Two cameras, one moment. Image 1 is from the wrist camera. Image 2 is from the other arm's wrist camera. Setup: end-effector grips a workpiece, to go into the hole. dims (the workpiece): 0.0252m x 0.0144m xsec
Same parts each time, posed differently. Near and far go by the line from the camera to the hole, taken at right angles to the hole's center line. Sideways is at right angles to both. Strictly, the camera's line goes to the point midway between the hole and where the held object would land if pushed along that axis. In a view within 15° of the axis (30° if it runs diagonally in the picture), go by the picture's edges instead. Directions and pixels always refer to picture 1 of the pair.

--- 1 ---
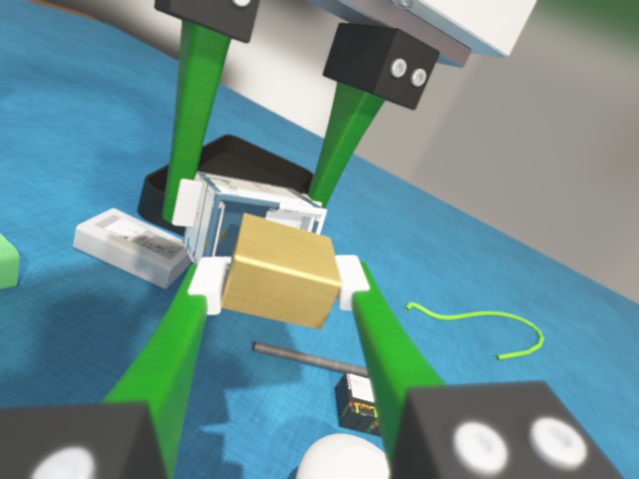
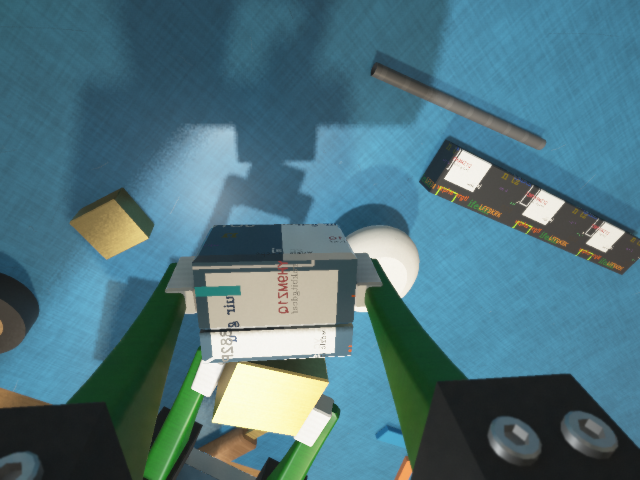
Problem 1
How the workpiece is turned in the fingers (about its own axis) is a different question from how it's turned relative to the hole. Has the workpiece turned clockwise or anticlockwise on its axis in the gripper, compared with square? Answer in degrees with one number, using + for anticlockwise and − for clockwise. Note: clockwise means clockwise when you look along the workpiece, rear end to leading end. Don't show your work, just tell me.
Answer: -18
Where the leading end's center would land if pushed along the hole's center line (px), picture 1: [273, 239]

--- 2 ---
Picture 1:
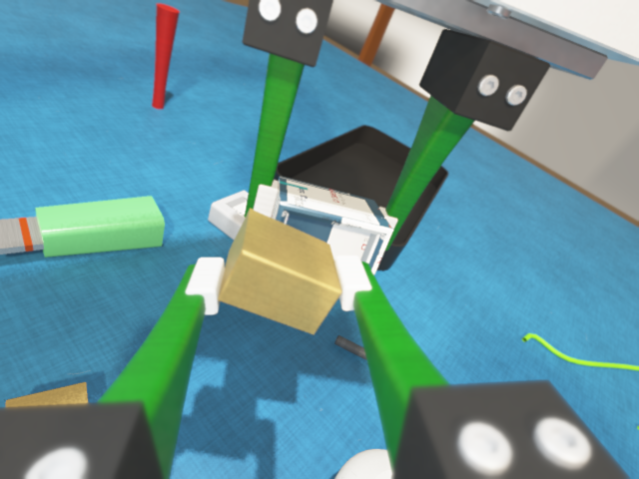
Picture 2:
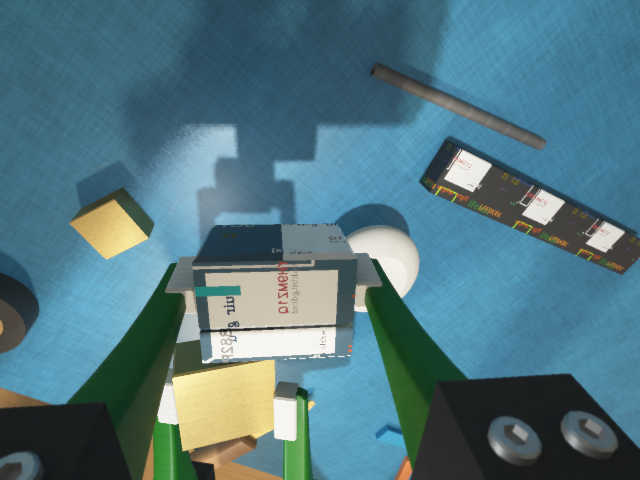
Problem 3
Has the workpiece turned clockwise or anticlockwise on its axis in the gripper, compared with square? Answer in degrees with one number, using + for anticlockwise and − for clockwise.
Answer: -27
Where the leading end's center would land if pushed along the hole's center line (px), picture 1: [280, 239]

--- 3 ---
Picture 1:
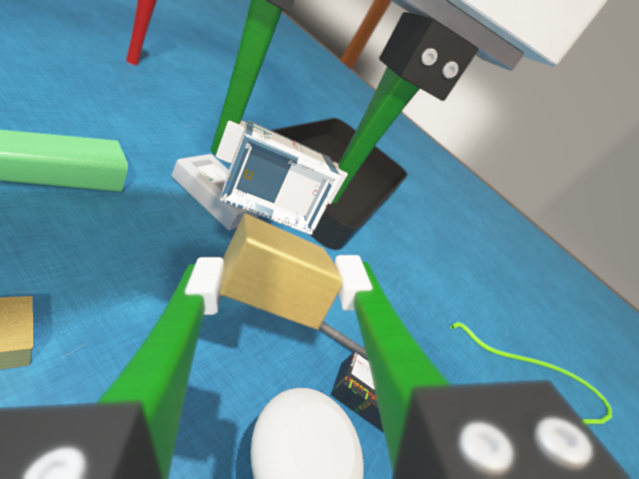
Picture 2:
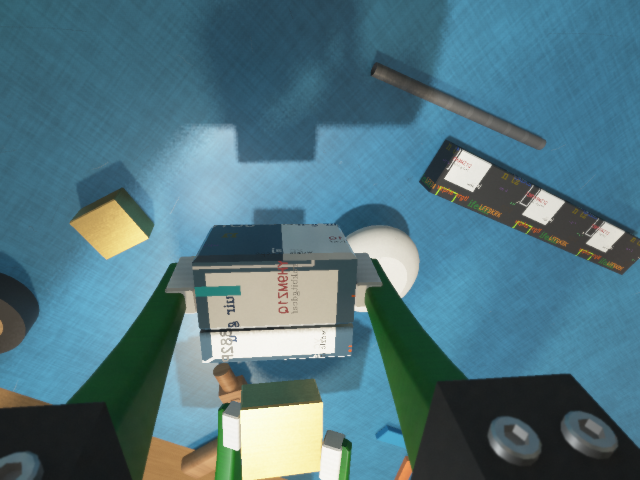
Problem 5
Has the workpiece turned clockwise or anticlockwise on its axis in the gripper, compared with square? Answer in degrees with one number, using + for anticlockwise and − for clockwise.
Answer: -27
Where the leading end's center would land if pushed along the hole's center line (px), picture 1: [271, 212]

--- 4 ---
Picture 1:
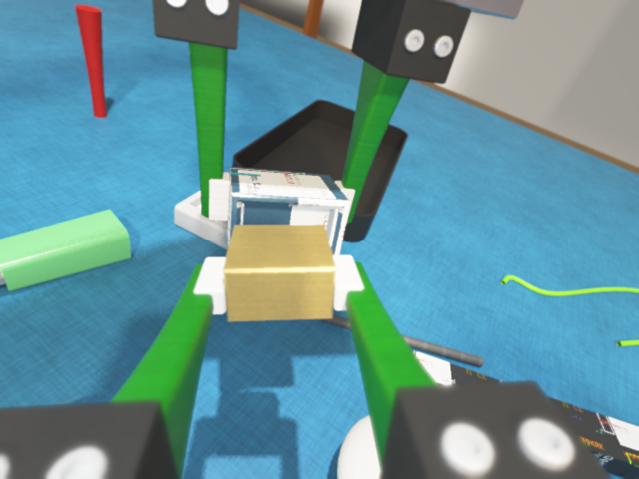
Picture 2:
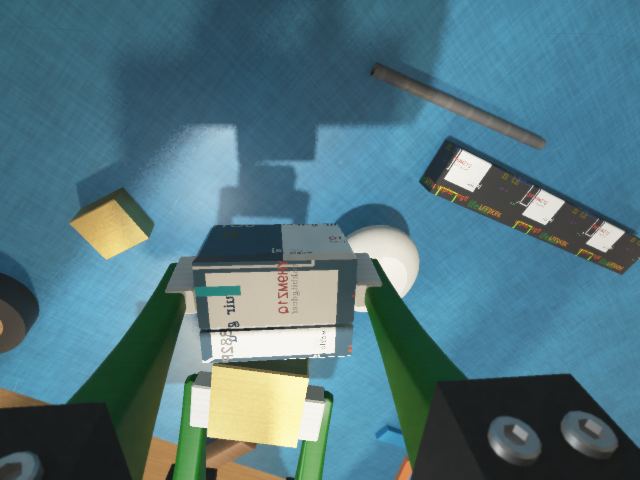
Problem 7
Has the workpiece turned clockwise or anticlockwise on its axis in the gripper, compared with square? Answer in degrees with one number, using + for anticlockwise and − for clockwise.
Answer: 0
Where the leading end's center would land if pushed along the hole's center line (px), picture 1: [277, 235]

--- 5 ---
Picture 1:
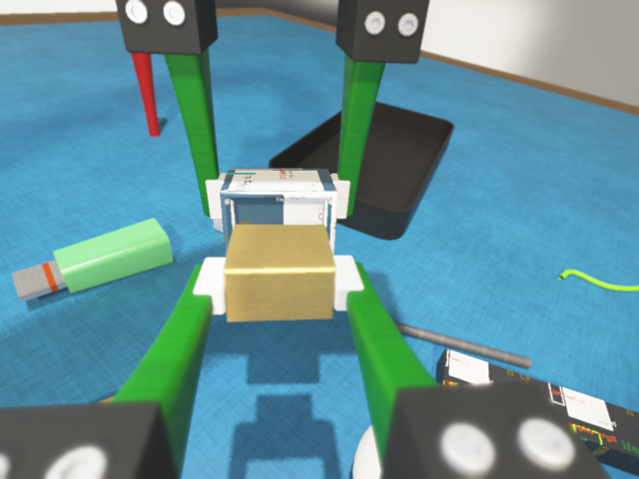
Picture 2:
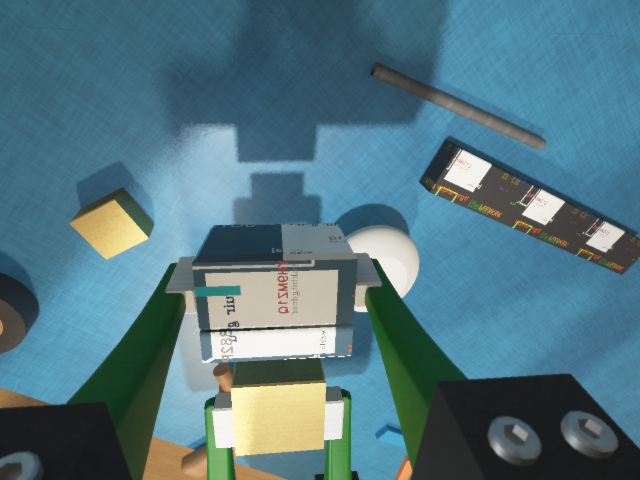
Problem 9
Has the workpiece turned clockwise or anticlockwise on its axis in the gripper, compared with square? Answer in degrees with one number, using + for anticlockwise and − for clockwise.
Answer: 0
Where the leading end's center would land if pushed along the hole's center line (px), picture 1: [280, 229]

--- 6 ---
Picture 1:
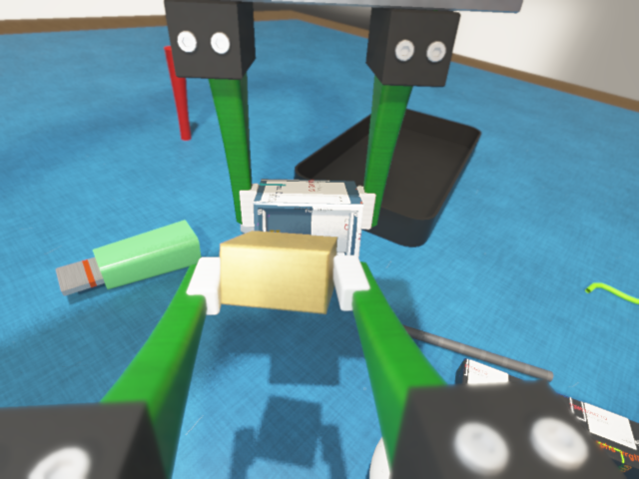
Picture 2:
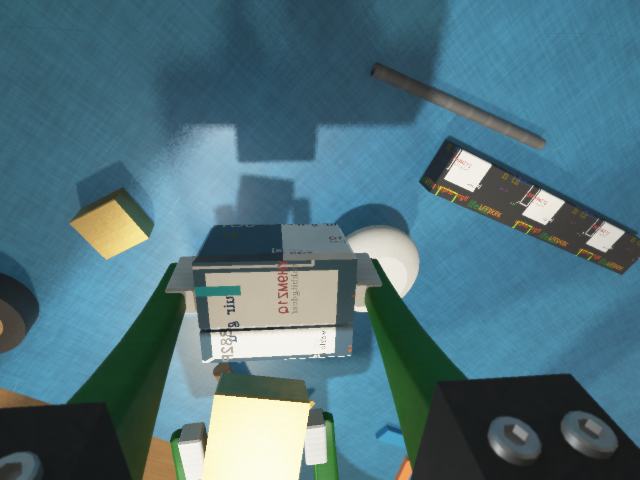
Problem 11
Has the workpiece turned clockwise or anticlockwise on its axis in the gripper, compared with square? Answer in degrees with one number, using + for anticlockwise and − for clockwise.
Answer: -3
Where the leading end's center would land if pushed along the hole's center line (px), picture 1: [294, 233]
